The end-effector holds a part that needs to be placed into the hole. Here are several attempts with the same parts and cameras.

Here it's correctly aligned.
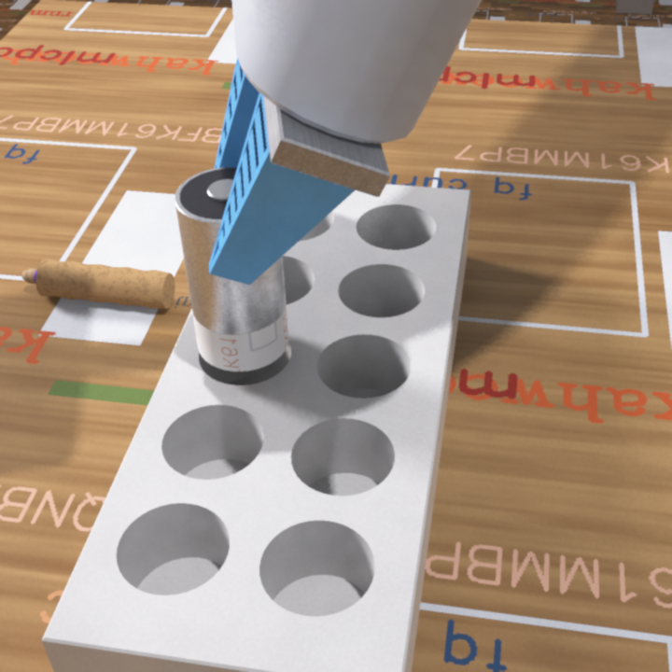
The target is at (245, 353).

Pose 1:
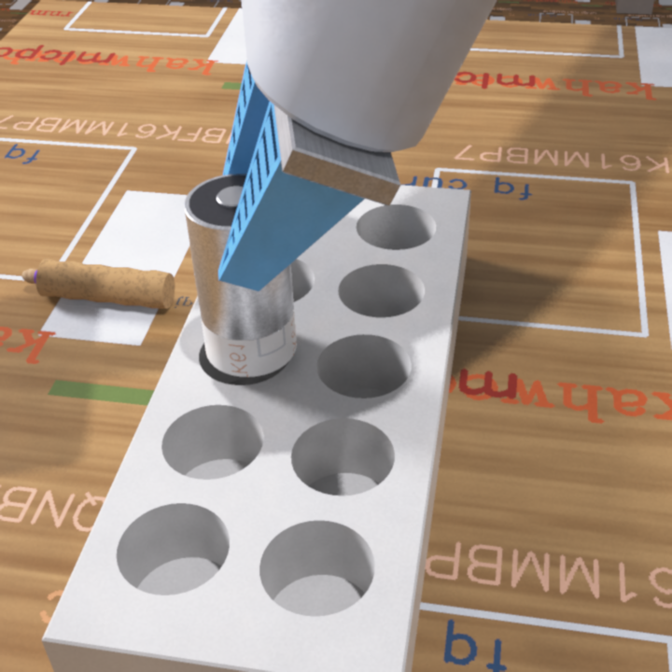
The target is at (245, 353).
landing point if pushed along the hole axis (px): (252, 353)

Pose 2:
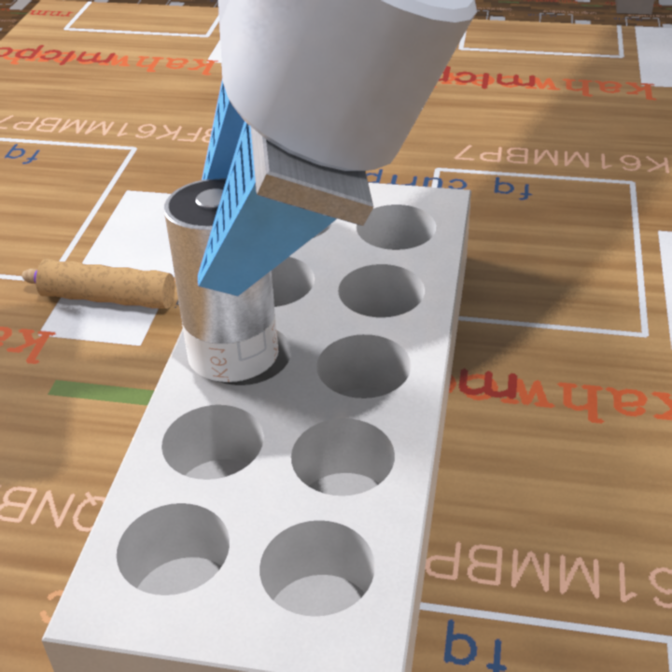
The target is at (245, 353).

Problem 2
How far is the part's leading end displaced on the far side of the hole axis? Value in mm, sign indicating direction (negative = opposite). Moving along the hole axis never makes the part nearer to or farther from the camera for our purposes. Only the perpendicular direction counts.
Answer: 0
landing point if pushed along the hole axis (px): (233, 355)

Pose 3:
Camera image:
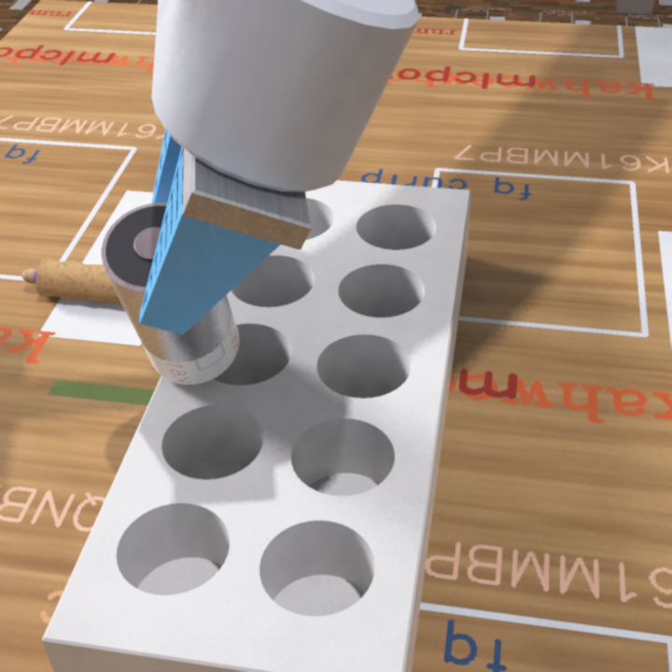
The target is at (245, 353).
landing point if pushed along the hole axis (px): (196, 358)

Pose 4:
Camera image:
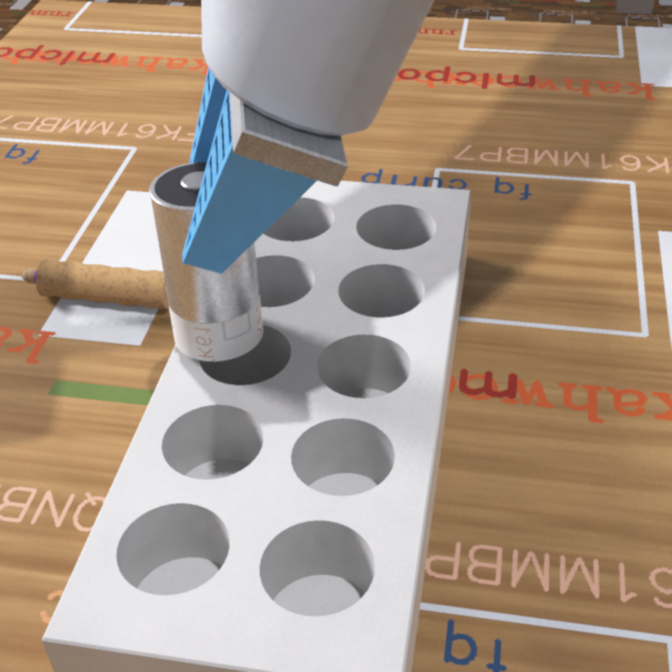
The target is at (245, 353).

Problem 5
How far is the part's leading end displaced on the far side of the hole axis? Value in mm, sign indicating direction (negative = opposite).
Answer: +8
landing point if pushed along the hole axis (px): (219, 337)

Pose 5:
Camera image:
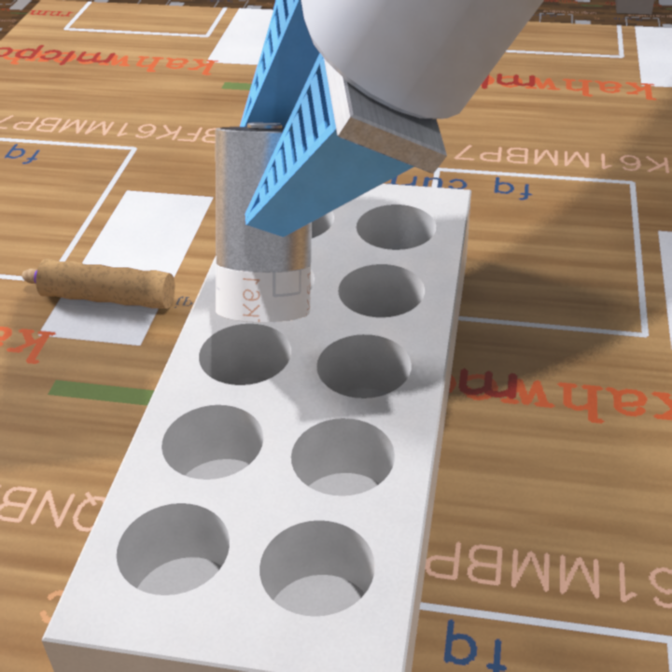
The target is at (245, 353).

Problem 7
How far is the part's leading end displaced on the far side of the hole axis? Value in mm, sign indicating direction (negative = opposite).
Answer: -2
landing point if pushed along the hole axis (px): (267, 355)

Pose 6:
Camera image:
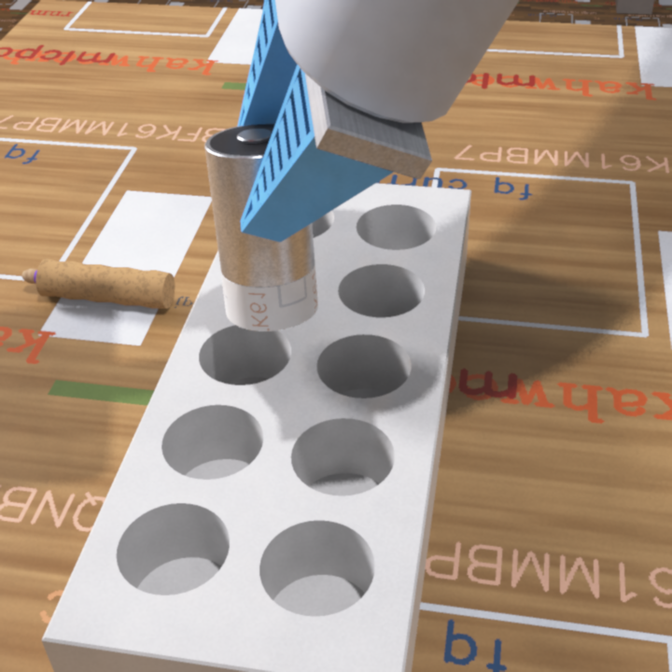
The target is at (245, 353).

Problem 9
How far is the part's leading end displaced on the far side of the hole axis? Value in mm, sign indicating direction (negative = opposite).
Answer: +2
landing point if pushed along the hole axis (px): (275, 344)

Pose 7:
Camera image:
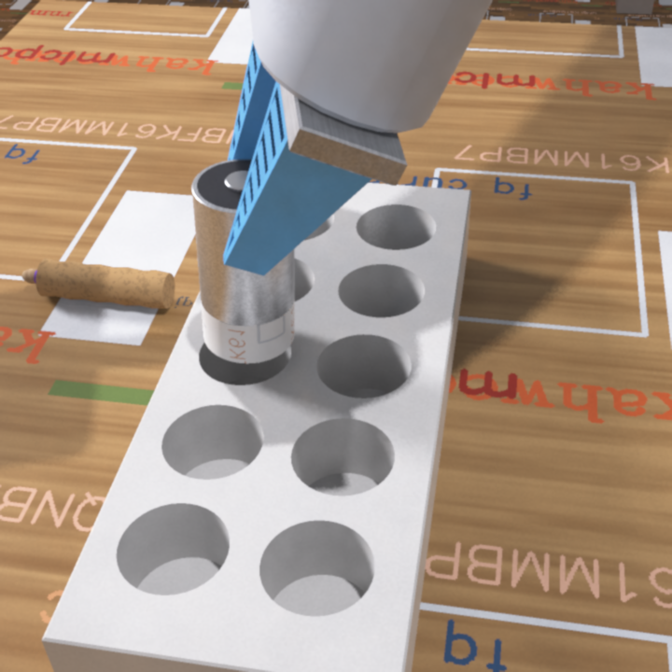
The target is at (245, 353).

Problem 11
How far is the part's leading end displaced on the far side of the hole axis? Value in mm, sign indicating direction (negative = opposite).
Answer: +2
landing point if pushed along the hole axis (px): (250, 348)
